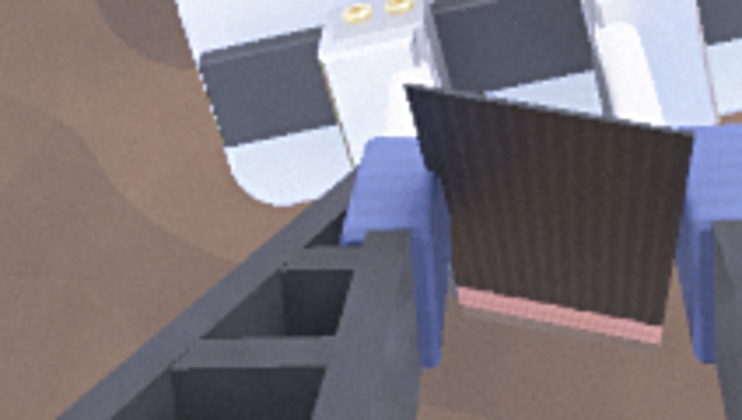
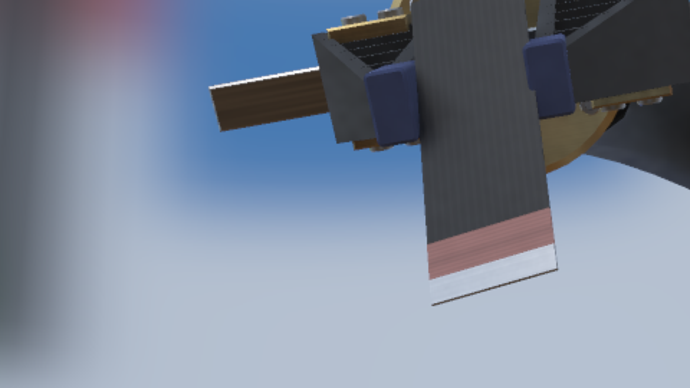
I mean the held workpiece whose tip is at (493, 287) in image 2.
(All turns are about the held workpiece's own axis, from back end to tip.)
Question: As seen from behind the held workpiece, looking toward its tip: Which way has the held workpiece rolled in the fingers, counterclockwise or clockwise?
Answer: Clockwise
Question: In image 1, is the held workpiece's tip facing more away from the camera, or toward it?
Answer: Away
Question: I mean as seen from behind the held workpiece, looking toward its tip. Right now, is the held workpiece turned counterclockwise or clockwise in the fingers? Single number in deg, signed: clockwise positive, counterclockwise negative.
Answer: 13
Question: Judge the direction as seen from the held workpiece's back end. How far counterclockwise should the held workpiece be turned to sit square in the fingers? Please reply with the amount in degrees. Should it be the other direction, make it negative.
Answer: 13
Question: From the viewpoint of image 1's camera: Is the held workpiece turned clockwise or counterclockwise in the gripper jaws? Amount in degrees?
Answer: Clockwise, 13°
